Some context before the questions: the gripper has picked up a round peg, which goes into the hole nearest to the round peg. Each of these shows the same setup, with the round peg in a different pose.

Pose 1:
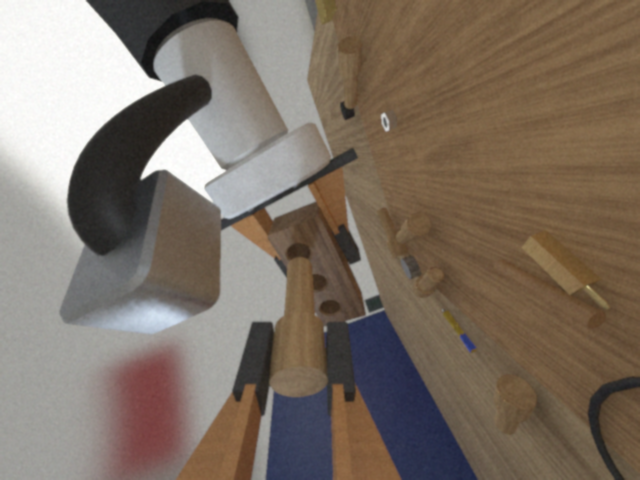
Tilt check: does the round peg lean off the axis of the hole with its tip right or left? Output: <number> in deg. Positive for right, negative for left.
-4
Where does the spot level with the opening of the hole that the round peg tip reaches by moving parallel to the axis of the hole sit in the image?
(300, 258)

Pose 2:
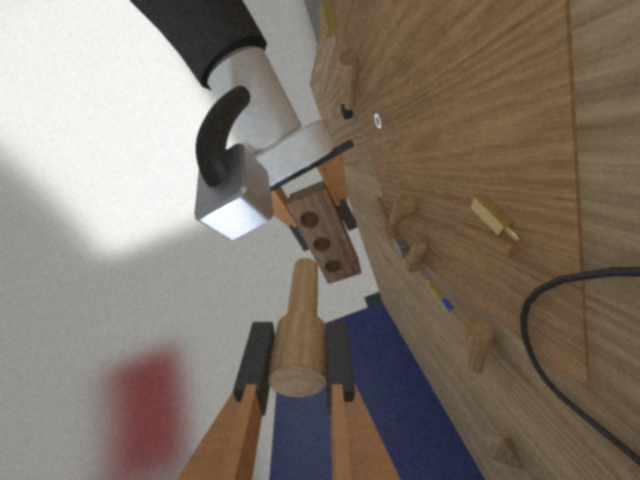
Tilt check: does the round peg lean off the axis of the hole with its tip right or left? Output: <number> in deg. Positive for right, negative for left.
0
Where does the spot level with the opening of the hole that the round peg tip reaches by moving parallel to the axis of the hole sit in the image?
(309, 220)

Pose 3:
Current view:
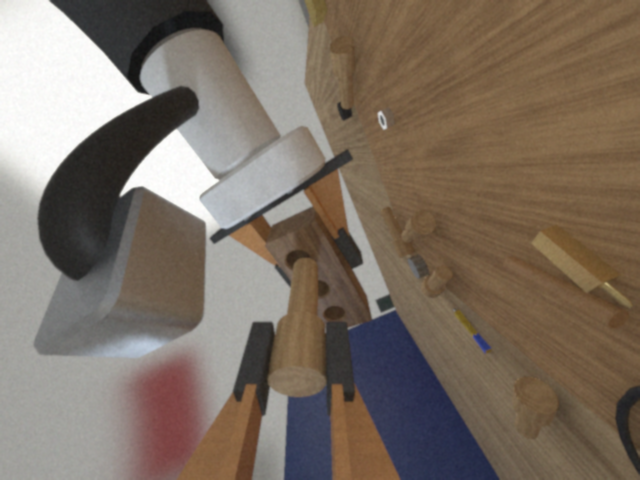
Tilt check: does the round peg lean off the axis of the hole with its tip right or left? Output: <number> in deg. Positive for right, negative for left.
0
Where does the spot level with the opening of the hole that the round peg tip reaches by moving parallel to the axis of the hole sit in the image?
(306, 264)

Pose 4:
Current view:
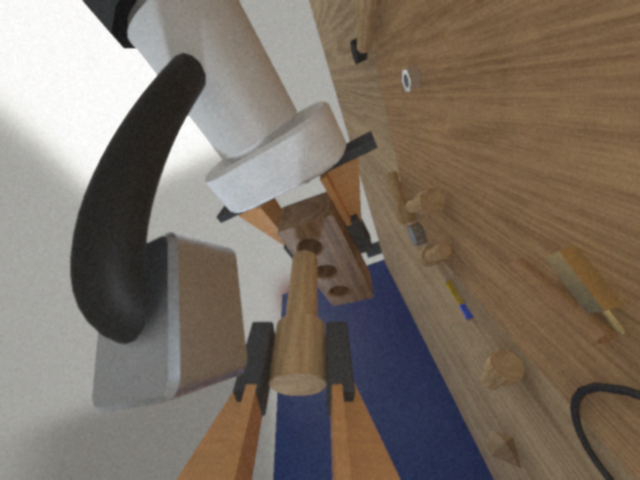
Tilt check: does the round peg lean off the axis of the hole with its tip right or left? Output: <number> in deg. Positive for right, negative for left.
0
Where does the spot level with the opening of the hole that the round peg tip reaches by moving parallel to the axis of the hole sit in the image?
(305, 249)

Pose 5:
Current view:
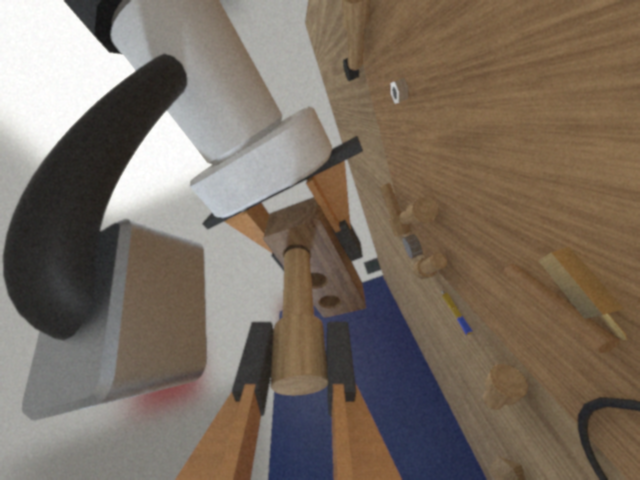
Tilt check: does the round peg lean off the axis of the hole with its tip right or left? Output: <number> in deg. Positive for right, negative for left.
-5
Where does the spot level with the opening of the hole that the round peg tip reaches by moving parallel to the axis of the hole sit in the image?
(297, 254)

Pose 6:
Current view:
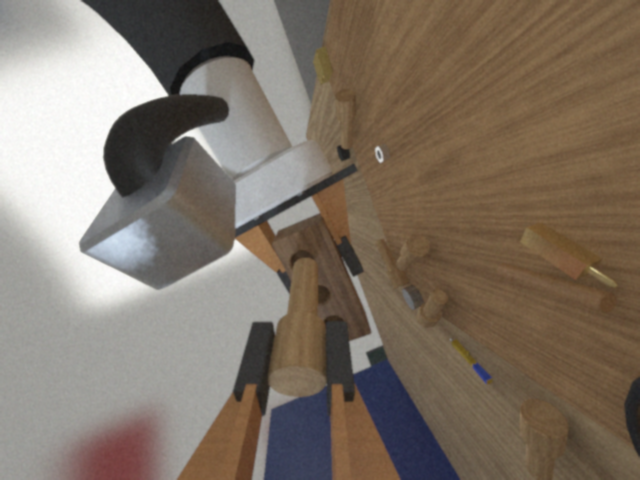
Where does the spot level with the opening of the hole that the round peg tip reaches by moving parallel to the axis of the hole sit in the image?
(306, 262)

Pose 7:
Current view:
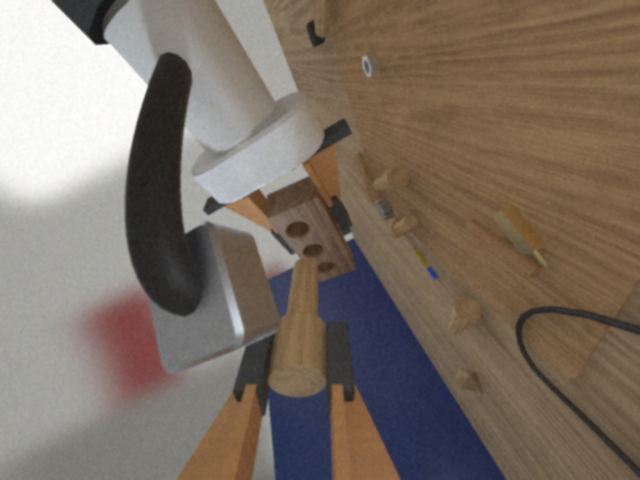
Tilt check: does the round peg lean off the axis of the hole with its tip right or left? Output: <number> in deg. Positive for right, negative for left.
+8
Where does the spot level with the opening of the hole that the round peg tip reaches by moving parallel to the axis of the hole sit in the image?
(301, 234)

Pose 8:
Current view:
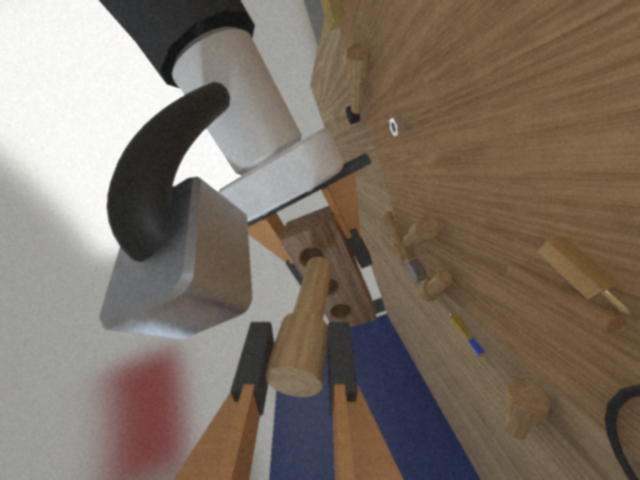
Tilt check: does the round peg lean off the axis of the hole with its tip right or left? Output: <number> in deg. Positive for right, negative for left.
+8
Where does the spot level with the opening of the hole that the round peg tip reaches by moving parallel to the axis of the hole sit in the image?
(319, 258)
